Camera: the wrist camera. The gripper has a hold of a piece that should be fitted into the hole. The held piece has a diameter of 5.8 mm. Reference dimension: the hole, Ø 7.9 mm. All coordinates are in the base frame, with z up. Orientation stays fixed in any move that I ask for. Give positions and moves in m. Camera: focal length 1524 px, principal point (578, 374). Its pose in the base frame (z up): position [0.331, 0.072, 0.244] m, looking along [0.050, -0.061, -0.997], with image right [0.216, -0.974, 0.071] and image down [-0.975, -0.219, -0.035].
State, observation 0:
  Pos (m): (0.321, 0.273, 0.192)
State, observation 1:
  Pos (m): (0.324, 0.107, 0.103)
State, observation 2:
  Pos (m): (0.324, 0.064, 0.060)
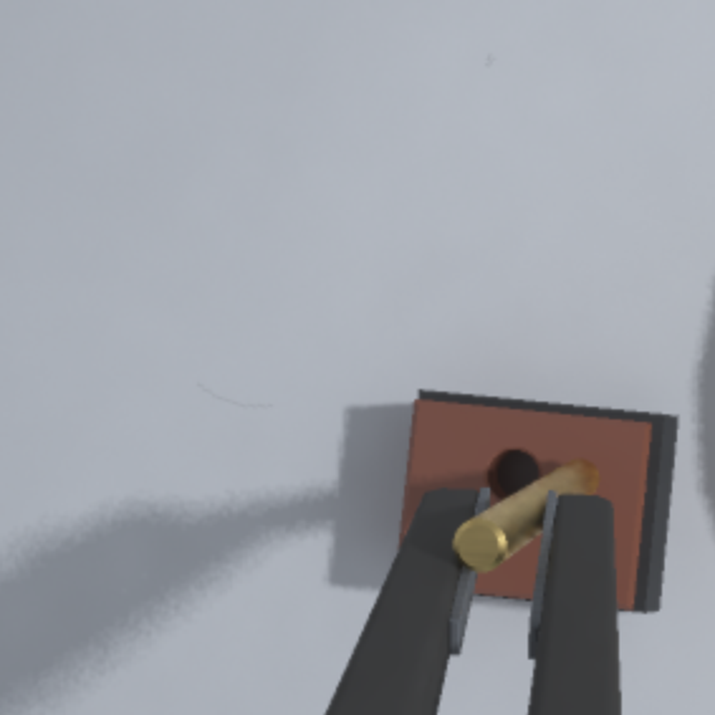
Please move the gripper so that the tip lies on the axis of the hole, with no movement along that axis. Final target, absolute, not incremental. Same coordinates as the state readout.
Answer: (0.322, 0.074, 0.059)

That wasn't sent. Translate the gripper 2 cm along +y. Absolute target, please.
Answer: (0.324, 0.084, 0.060)
